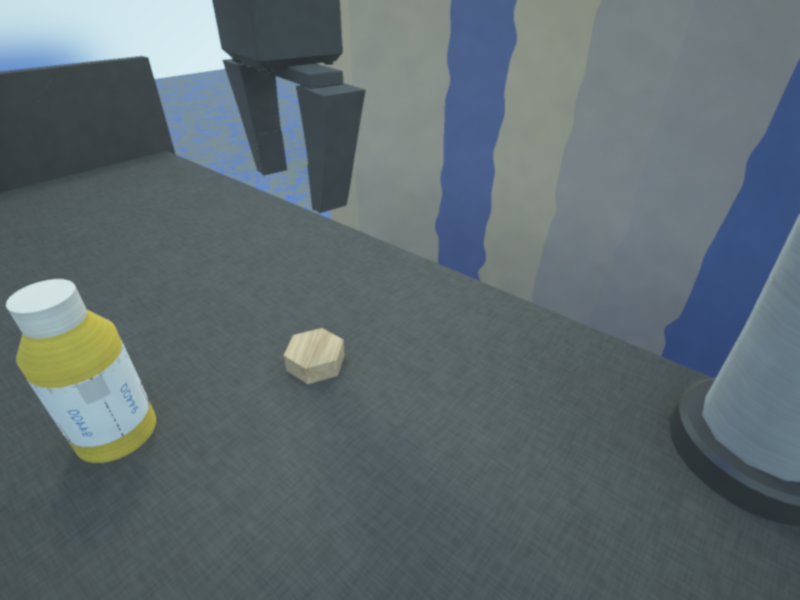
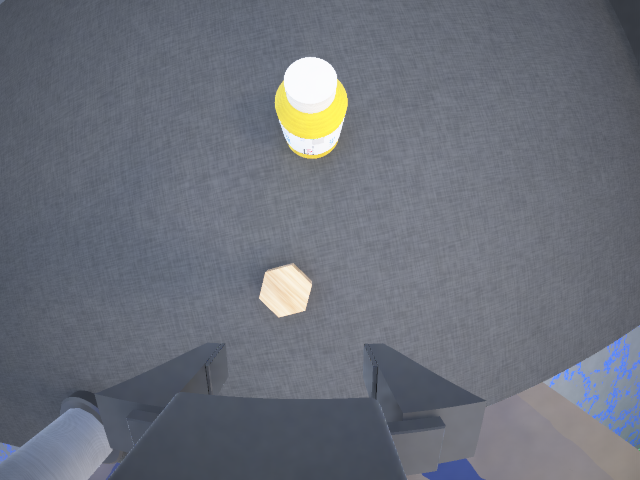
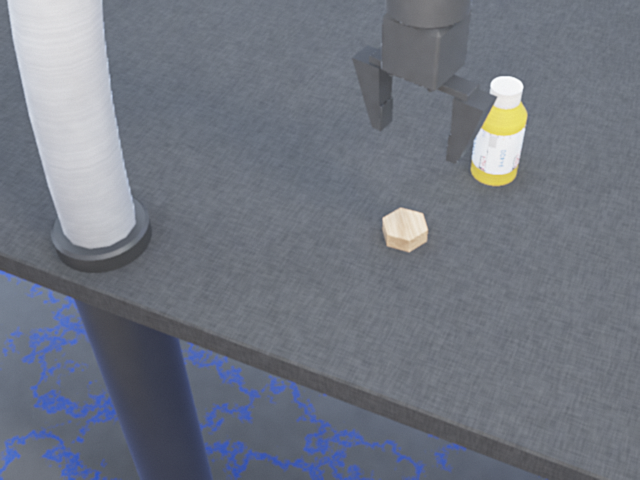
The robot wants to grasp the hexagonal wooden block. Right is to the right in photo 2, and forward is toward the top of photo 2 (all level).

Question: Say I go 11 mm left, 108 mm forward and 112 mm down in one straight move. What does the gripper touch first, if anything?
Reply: The bottle
